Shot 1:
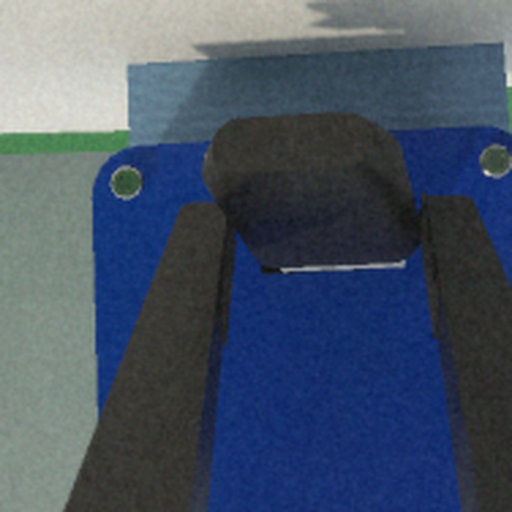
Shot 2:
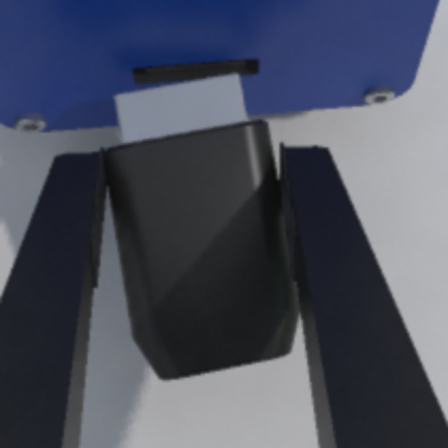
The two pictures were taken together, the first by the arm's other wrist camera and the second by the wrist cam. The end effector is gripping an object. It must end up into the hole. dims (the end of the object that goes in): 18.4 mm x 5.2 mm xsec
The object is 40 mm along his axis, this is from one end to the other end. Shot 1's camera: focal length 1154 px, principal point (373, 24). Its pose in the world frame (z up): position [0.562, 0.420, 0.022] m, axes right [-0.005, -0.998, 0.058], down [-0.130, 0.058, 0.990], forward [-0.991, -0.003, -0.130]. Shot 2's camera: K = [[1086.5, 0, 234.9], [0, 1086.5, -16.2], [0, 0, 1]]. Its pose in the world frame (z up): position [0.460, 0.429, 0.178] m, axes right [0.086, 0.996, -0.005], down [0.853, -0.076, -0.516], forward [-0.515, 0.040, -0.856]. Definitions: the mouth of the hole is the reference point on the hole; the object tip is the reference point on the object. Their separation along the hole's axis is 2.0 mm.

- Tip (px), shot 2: (176, 84)
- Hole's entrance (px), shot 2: (196, 71)
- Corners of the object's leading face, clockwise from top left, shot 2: (113, 95), (238, 72), (236, 75), (114, 96)
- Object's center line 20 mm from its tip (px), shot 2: (200, 220)
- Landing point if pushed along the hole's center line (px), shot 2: (175, 72)
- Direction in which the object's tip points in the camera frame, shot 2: [-0.18, -0.97, 0.14]
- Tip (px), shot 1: (343, 252)
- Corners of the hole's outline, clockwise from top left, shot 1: (258, 237), (384, 229), (387, 267), (260, 274)
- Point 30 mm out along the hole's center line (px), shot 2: (211, 270)
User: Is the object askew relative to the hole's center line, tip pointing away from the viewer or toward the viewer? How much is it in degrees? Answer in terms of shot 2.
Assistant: 23° toward
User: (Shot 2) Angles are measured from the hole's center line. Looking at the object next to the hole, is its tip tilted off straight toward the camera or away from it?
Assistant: Its tip is tilted off toward the camera.
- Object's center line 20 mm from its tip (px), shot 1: (320, 204)
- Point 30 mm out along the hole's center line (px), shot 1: (311, 268)
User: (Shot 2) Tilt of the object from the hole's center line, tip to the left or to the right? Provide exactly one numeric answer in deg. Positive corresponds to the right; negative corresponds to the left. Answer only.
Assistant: -6
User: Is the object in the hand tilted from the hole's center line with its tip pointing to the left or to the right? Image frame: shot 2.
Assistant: Left
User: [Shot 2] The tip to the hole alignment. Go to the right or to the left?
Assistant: Right
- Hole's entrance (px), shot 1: (322, 252)
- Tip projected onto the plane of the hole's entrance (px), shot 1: (343, 251)
